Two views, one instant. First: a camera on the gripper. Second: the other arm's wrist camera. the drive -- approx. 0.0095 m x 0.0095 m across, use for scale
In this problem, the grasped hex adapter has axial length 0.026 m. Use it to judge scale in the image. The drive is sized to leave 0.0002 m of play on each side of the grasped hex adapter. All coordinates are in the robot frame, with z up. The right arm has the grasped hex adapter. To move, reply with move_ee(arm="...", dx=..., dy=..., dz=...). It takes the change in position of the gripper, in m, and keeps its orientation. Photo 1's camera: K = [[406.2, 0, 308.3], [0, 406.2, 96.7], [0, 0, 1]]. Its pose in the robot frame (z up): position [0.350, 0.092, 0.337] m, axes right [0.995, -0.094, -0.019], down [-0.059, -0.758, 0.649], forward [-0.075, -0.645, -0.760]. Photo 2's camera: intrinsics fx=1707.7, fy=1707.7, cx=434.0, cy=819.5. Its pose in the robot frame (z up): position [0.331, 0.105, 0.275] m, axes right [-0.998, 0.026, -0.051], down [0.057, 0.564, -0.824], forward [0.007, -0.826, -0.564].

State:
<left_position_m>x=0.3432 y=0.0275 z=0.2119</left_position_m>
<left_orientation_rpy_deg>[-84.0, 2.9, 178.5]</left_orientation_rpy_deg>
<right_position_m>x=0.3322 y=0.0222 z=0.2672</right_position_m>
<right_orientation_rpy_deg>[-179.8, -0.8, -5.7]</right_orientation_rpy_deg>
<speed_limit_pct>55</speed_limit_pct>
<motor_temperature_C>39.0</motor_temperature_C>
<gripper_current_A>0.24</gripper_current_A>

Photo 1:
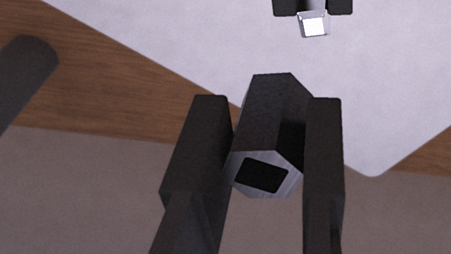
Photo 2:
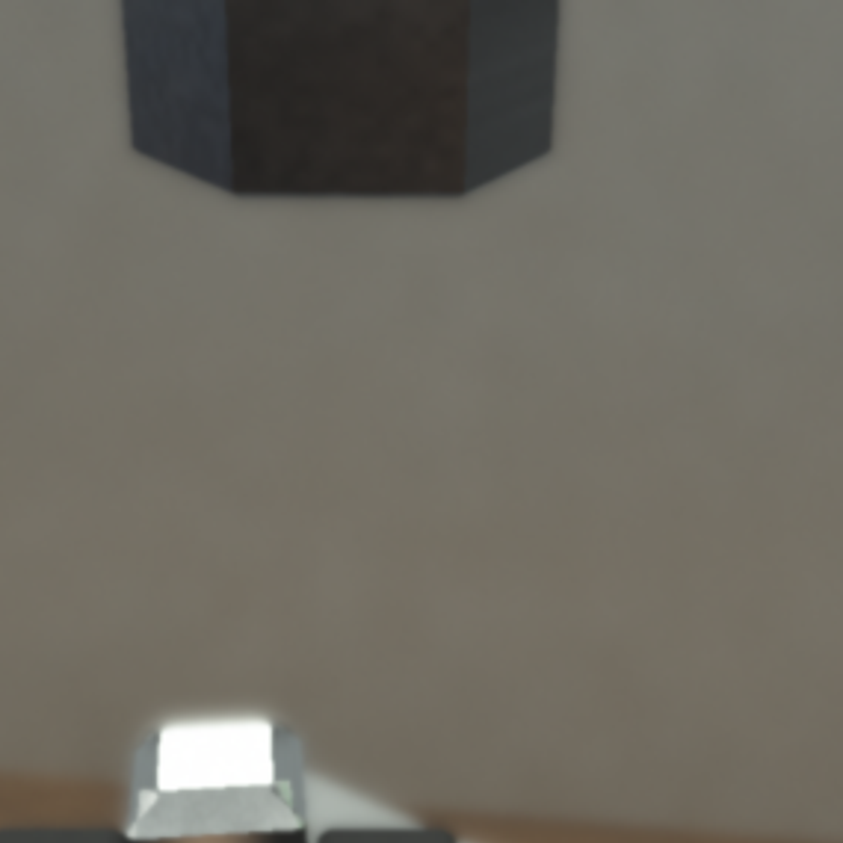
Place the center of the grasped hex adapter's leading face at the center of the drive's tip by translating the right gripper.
move_ee(arm="right", dx=0.0093, dy=0.0027, dz=-0.0297)
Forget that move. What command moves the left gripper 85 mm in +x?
move_ee(arm="left", dx=0.0850, dy=0.0000, dz=0.0000)
